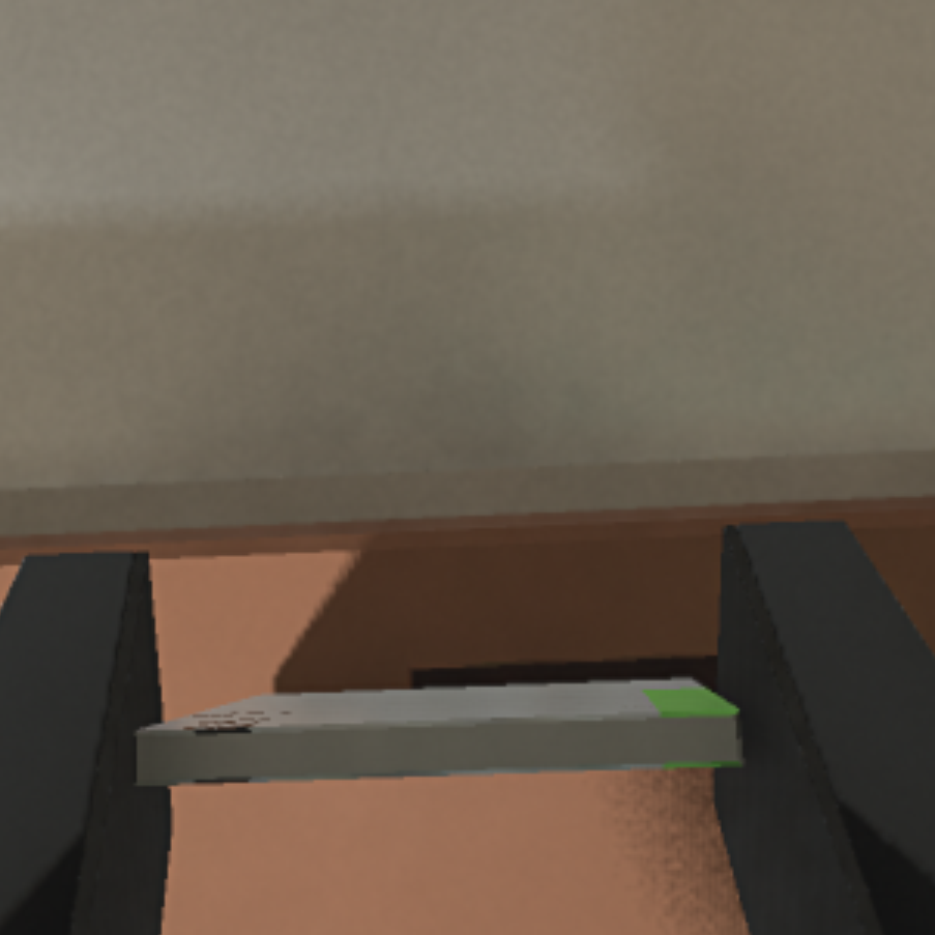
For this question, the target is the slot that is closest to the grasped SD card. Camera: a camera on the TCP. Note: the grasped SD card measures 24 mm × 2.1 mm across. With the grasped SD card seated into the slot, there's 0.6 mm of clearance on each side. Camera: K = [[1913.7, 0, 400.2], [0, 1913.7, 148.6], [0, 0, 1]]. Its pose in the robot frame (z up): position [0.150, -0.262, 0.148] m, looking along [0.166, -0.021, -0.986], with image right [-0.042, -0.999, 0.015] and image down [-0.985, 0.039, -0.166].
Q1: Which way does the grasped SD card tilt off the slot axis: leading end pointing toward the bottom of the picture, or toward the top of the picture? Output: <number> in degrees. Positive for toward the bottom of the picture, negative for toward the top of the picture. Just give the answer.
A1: 4
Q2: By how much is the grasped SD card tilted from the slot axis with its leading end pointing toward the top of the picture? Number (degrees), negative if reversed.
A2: -4
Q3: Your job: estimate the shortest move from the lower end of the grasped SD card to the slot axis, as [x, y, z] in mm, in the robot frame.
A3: [0.2, -9.2, 0.0]
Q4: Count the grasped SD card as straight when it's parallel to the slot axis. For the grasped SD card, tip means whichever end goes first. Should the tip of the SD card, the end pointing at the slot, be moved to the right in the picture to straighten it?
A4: No
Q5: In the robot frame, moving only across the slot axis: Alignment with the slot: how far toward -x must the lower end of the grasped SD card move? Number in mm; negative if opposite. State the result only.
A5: -0.2
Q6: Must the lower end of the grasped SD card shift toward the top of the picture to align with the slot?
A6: Yes
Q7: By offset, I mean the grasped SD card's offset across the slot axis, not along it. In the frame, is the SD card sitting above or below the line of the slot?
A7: Below
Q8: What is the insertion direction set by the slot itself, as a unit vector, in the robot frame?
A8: [0.00, 0.00, -1.00]
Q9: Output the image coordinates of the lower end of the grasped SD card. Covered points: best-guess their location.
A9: (474, 706)
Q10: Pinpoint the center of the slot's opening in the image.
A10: (634, 689)
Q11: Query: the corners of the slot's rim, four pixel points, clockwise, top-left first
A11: (411, 669), (852, 649), (857, 709), (413, 729)
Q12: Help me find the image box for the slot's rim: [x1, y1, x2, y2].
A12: [411, 649, 857, 729]
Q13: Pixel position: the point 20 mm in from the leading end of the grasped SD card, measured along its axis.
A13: (451, 729)
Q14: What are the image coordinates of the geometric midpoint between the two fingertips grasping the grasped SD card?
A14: (440, 678)
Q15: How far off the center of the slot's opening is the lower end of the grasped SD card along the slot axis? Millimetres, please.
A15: Can't tell exactly from nearly end-on: probably 0 to 12 mm. A look from the side would settle it.
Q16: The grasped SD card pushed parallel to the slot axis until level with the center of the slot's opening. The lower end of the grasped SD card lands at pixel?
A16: (472, 701)
